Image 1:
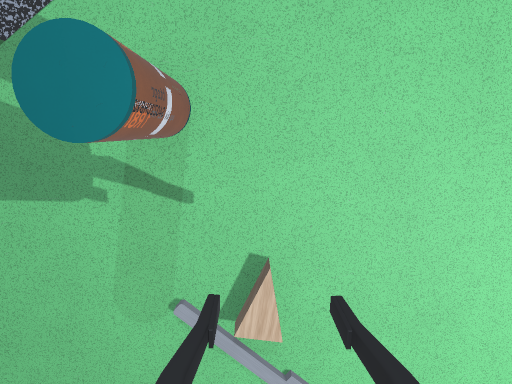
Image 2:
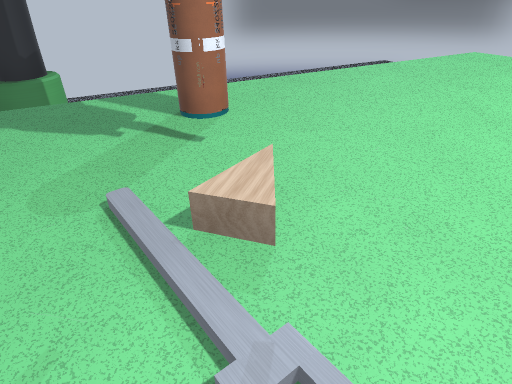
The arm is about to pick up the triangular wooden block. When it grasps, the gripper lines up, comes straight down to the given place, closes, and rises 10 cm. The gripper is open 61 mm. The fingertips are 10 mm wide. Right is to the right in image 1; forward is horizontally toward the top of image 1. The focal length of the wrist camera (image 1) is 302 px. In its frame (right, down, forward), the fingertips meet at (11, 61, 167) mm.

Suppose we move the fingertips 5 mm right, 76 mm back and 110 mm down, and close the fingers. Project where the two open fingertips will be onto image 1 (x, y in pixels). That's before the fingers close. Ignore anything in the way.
(238, 311) and (301, 312)

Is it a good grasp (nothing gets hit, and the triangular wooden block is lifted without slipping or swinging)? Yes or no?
Yes
